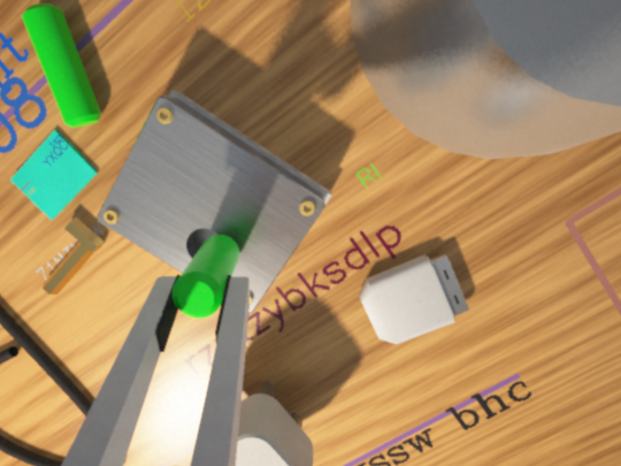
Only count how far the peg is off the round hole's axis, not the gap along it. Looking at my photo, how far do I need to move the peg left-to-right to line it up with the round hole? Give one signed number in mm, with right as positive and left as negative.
-7.0 mm
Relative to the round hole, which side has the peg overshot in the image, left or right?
Right
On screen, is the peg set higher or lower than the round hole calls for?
lower
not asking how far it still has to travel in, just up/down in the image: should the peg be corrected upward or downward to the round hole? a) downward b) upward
b
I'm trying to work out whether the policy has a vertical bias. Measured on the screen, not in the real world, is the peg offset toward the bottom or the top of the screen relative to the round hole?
Bottom
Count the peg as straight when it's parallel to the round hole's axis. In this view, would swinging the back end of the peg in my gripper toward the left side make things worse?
No
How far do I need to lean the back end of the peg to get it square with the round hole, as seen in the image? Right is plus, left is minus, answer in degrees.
-3.1°
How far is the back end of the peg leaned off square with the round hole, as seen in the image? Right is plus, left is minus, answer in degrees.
3.1°
